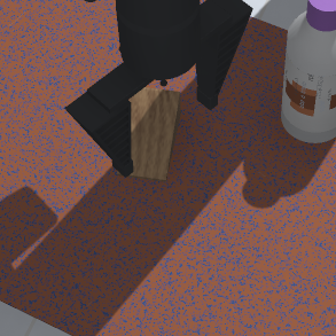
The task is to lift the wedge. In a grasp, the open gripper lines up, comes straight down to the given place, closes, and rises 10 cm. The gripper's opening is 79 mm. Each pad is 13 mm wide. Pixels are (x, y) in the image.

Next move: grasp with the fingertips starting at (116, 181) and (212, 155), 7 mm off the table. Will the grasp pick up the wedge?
No.
